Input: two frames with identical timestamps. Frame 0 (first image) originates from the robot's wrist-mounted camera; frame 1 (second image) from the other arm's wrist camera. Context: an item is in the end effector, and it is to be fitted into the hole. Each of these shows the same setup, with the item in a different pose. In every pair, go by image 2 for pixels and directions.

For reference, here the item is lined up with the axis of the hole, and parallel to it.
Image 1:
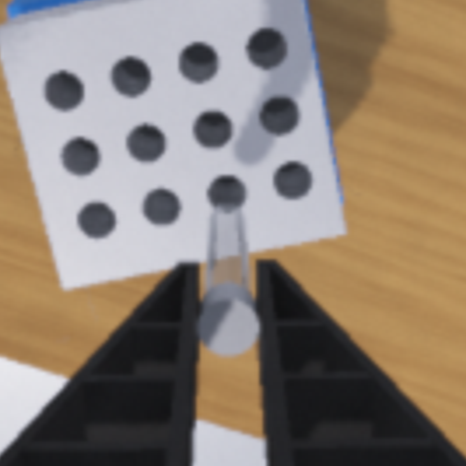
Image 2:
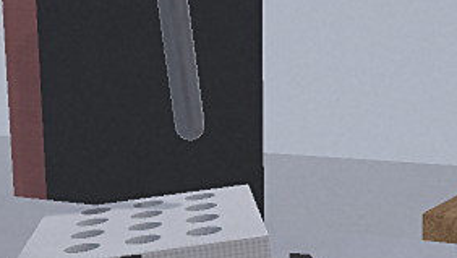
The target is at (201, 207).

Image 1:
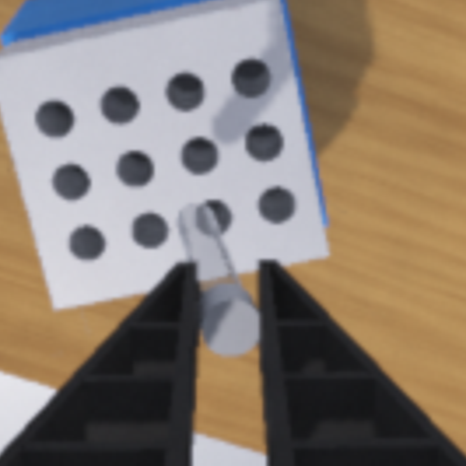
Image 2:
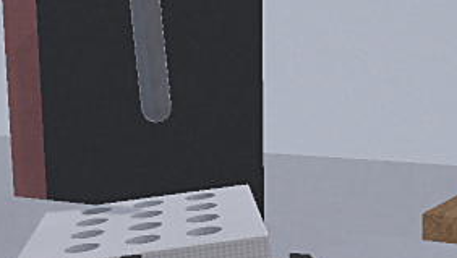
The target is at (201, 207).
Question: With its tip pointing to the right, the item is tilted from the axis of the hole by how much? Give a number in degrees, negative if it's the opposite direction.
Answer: -2

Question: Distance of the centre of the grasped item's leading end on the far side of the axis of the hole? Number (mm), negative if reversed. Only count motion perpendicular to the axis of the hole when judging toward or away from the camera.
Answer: -2

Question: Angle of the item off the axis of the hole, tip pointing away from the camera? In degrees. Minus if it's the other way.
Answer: -7
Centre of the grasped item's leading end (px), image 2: (157, 122)

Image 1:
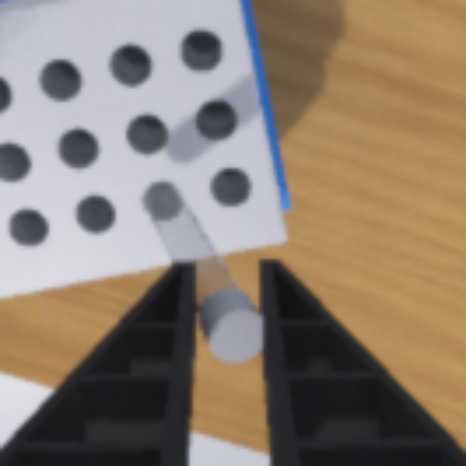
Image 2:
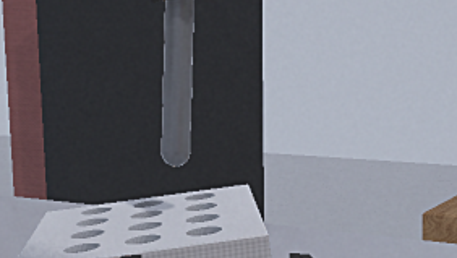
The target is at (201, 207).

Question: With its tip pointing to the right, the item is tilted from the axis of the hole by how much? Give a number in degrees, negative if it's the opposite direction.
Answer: -9

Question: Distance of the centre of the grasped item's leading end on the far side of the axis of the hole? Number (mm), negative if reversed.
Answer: 1

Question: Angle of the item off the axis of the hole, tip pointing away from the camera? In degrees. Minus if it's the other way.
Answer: -14
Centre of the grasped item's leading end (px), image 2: (175, 166)

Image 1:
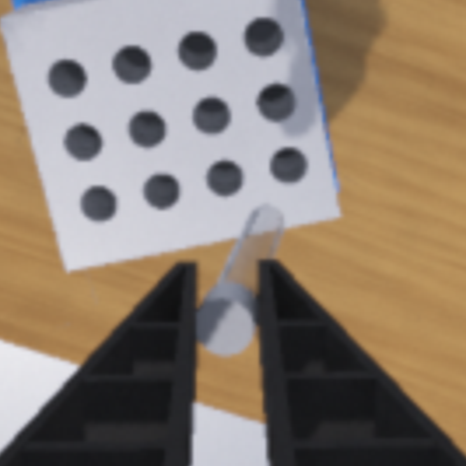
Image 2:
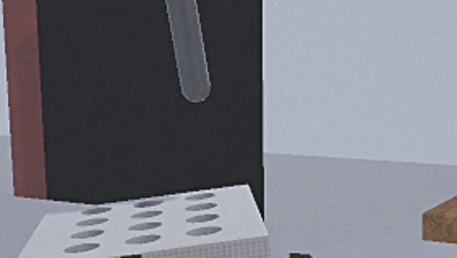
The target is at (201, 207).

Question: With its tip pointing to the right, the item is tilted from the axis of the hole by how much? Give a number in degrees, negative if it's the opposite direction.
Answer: 2

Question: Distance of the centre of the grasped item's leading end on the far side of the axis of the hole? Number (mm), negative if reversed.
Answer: 9

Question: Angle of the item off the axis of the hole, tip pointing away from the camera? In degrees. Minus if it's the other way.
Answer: 9
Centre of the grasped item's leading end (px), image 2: (198, 101)

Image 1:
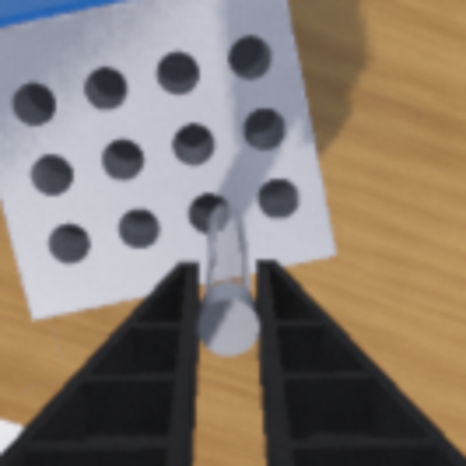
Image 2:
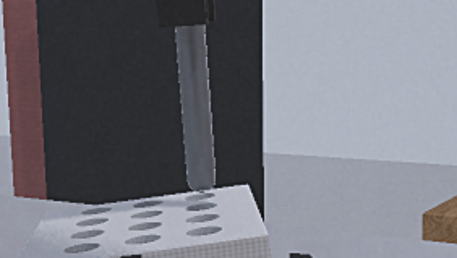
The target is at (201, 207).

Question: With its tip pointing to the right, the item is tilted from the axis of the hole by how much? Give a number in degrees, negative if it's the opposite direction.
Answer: -3

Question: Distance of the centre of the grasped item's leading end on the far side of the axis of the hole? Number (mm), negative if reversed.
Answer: 4

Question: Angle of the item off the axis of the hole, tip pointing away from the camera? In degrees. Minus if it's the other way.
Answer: 3
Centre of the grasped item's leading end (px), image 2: (202, 192)
